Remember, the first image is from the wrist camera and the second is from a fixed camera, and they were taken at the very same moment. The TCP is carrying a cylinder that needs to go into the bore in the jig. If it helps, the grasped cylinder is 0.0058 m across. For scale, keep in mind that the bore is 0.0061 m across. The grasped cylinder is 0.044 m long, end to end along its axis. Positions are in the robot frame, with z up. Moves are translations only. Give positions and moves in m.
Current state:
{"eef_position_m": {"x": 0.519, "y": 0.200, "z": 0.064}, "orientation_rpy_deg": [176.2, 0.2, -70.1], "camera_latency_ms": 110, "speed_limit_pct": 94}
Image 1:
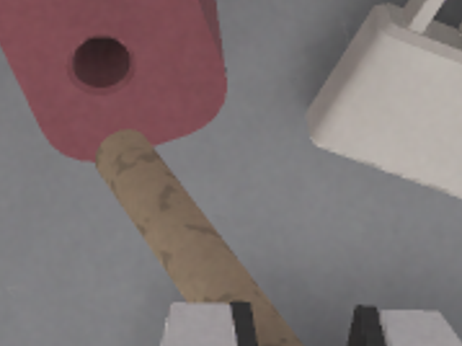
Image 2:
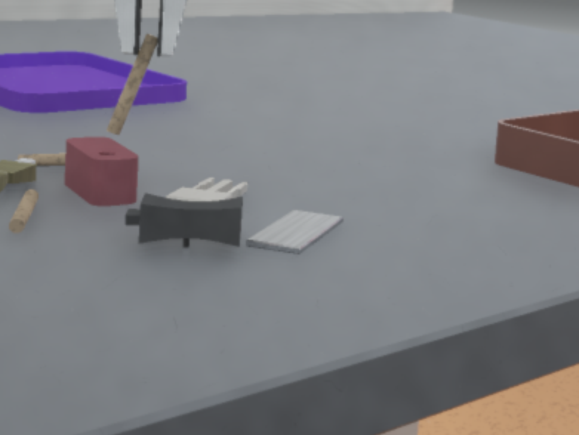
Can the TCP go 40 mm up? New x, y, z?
{"x": 0.519, "y": 0.200, "z": 0.104}
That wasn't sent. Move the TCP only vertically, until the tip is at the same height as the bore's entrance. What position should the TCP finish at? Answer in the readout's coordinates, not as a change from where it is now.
{"x": 0.519, "y": 0.200, "z": 0.054}
